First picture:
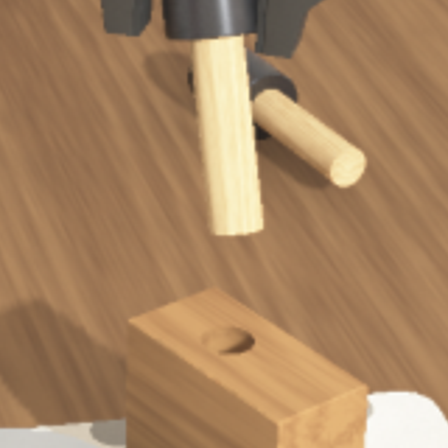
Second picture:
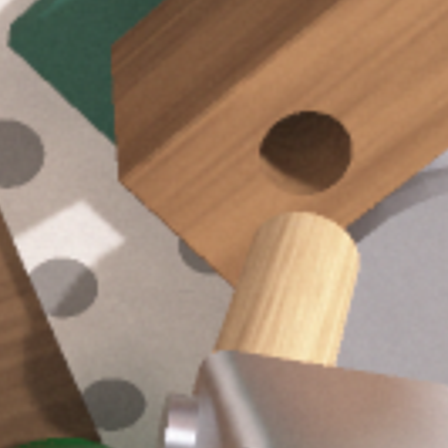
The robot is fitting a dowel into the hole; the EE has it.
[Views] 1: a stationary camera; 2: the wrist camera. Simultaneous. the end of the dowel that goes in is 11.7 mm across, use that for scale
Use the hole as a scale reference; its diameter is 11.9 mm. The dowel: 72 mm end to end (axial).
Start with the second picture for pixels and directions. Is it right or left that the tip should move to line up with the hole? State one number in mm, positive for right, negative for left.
4
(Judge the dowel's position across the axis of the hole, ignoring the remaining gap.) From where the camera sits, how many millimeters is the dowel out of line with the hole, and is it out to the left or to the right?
4 mm, to the left
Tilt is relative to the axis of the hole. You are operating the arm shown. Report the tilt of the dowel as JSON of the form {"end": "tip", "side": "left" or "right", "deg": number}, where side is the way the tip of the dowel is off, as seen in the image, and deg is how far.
{"end": "tip", "side": "right", "deg": 21}
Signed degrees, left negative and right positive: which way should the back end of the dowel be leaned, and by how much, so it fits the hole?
+21°
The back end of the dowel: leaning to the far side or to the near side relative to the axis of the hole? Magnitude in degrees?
far side, 2 degrees
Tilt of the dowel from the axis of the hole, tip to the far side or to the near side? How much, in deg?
near side, 2 degrees
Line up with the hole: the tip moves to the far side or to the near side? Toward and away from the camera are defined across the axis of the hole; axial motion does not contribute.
far side
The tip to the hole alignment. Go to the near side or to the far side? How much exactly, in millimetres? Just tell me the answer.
far side, 2 mm
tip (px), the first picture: (236,229)
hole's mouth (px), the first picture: (227,340)
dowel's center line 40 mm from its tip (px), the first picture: (217,48)
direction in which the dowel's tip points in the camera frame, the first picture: [0.11, 0.99, 0.02]
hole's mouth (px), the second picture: (305,154)
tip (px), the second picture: (304,255)
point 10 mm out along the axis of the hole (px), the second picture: (319,193)
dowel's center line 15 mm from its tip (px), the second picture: (275,352)
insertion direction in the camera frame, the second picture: [-0.07, -0.54, 0.84]
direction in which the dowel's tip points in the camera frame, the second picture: [0.26, -0.64, 0.72]
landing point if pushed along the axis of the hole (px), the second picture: (272,146)
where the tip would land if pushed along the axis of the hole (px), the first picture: (232,330)
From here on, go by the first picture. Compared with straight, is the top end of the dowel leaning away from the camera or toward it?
Away
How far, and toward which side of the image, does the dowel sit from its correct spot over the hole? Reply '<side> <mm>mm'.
right 1mm
